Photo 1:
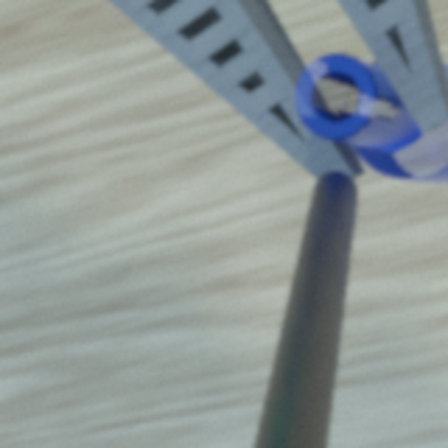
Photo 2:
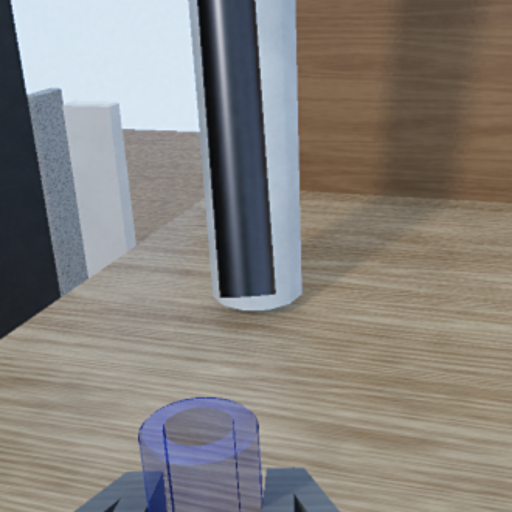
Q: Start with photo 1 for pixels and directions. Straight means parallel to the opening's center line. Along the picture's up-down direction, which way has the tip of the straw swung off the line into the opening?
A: Upward
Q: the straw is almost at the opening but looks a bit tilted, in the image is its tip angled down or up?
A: its tip is angled up.
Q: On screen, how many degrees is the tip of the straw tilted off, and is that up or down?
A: 15°, up
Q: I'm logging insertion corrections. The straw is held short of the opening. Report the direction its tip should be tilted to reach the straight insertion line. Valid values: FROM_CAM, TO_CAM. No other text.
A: TO_CAM
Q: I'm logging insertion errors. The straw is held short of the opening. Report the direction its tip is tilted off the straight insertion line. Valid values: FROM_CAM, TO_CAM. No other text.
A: FROM_CAM
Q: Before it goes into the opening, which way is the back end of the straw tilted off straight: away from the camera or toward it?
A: The back end is tilted 16° toward the camera.
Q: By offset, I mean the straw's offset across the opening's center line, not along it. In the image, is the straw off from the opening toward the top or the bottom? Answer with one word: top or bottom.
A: bottom
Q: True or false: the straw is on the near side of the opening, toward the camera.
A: True
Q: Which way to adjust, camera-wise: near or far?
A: Far.
